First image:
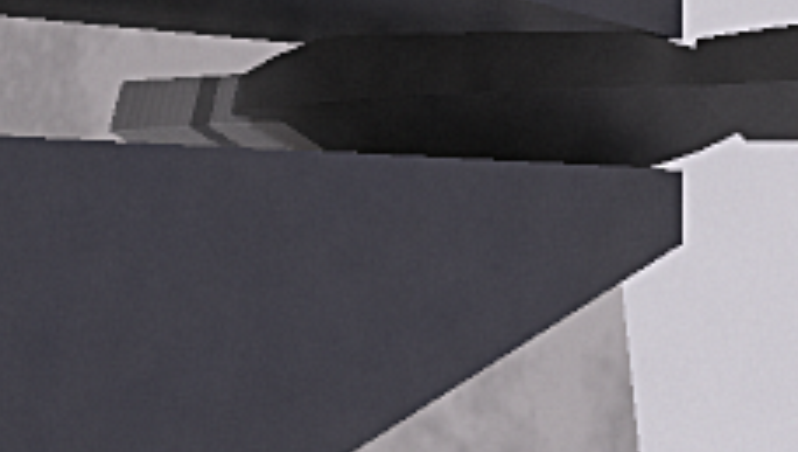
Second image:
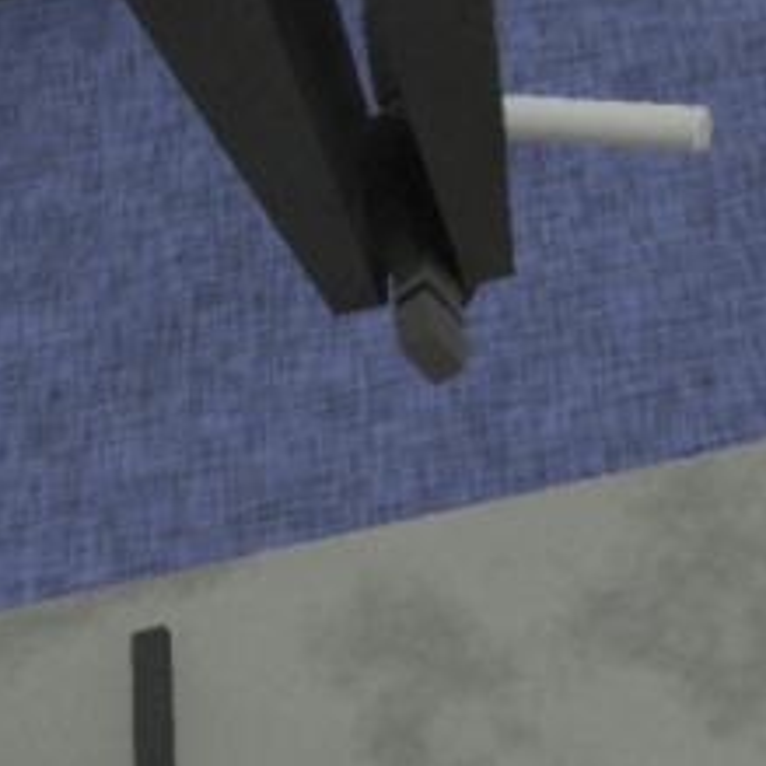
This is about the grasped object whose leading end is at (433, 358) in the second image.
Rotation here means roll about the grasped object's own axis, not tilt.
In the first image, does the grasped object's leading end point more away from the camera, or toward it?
Away
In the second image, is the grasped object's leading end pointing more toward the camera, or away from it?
Toward
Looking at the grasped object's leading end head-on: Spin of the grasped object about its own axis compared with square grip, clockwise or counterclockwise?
Counterclockwise
